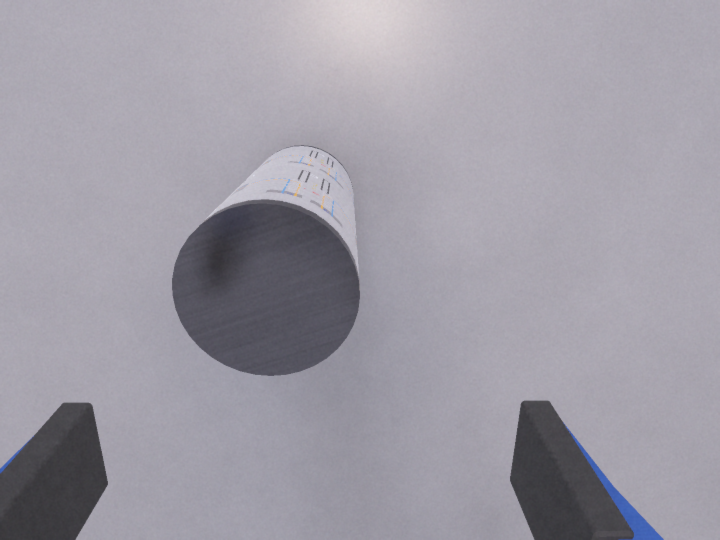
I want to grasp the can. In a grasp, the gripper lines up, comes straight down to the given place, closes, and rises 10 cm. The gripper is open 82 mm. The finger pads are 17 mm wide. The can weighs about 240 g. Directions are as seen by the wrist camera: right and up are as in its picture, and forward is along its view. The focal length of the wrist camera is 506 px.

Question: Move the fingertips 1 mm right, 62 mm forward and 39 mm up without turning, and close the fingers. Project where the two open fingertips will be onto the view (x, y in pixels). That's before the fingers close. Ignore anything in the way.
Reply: [203, 256] and [458, 257]

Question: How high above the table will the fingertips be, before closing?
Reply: 112 mm

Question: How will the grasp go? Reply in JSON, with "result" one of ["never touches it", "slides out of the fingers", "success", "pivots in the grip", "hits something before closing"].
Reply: {"result": "hits something before closing"}
